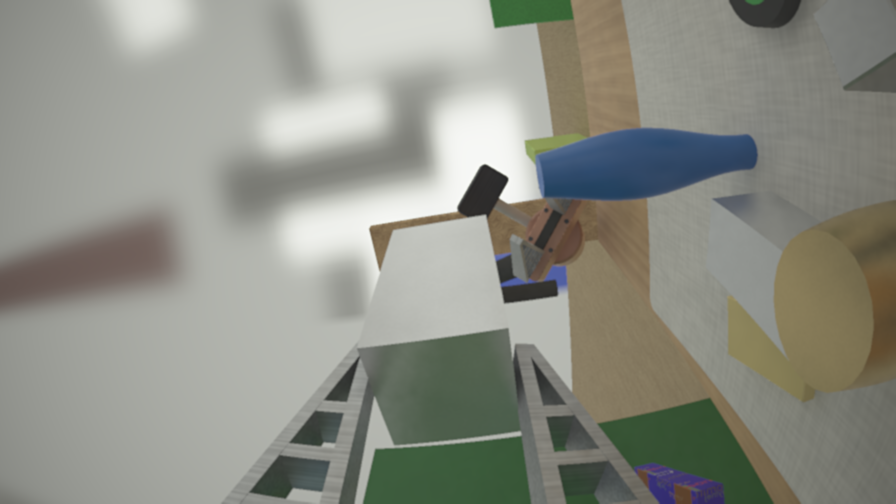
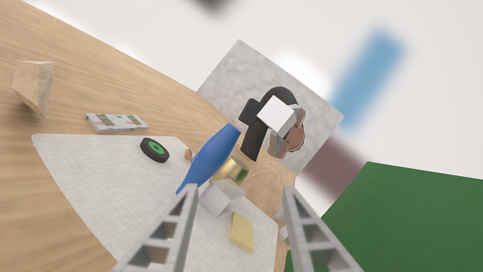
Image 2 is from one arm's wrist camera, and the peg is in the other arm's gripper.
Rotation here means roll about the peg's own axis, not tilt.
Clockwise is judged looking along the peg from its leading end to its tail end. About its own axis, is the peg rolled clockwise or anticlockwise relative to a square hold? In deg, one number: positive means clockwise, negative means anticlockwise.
11

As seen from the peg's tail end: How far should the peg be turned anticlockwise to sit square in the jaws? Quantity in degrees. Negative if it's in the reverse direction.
-11

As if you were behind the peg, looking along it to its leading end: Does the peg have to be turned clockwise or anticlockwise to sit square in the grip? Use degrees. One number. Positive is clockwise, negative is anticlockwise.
11

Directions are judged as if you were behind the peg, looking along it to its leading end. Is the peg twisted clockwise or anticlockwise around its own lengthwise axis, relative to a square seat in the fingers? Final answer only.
Anticlockwise
